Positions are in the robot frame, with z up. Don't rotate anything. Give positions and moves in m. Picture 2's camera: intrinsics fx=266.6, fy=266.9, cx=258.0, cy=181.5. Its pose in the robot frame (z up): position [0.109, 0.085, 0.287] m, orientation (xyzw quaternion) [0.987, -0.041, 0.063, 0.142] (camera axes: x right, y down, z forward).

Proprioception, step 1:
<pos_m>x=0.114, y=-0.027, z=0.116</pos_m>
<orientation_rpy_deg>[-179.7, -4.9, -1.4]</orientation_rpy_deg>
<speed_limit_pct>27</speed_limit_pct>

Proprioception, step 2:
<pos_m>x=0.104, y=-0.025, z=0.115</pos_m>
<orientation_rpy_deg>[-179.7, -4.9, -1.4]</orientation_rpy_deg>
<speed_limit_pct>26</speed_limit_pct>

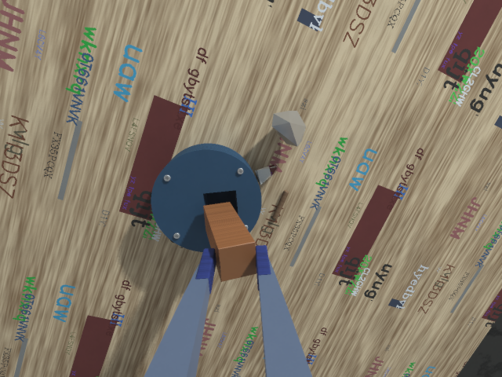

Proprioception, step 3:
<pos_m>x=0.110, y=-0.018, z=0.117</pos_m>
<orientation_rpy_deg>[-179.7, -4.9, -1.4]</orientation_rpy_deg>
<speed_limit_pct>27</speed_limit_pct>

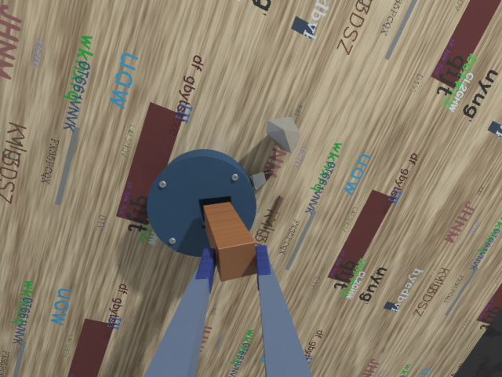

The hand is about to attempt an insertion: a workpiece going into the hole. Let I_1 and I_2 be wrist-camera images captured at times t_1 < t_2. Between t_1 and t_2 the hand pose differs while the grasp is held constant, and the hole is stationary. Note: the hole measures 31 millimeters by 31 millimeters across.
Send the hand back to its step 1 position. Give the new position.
x=0.114, y=-0.027, z=0.116
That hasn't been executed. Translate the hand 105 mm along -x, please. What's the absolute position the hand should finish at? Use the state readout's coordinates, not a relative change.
x=0.005, y=-0.018, z=0.117
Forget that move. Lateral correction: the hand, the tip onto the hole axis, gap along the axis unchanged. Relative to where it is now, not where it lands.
x=-0.001, y=0.001, z=0.000
